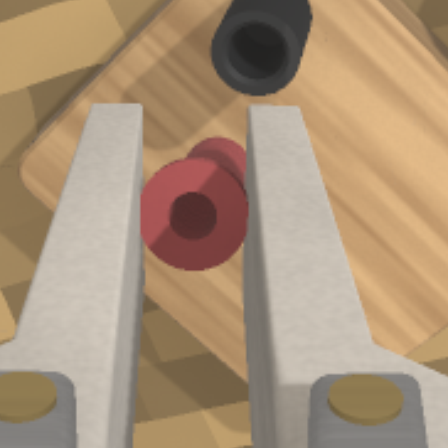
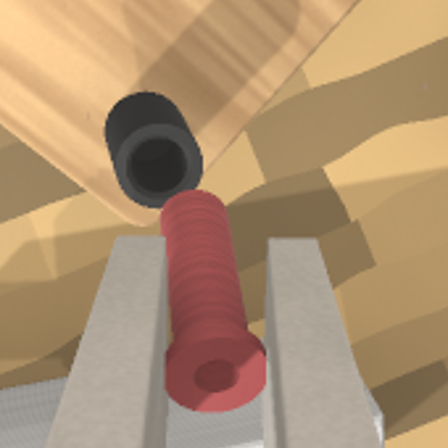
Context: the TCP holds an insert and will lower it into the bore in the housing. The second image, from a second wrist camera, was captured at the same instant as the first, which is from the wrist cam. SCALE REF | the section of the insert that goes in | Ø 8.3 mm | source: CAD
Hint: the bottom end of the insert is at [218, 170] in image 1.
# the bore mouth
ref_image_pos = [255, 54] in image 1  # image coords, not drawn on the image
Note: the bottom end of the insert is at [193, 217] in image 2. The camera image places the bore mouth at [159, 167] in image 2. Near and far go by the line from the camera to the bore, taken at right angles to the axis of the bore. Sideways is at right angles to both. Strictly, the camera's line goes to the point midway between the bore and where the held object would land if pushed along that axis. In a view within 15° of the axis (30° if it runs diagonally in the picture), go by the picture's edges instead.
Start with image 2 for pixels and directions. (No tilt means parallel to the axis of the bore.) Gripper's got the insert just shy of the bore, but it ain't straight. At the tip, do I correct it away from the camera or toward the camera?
Away
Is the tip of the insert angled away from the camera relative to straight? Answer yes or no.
no
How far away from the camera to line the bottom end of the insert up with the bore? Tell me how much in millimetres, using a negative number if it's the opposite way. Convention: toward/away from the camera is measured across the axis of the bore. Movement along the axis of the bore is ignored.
+3.6
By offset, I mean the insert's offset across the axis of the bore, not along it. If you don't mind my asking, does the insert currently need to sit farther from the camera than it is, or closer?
farther
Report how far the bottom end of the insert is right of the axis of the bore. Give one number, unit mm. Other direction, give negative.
+1.5
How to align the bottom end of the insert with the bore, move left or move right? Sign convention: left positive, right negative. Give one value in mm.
+1.5
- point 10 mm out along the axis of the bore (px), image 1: [245, 78]
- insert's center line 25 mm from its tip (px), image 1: [195, 211]
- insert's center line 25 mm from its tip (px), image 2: [214, 360]
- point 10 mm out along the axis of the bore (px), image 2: [169, 189]
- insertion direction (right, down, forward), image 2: [-0.21, -0.45, 0.87]
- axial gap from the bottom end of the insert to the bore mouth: 31.2 mm
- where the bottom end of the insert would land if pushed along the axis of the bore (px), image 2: [160, 141]
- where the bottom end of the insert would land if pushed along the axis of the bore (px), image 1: [253, 78]
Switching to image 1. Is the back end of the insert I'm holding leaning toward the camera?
Yes.
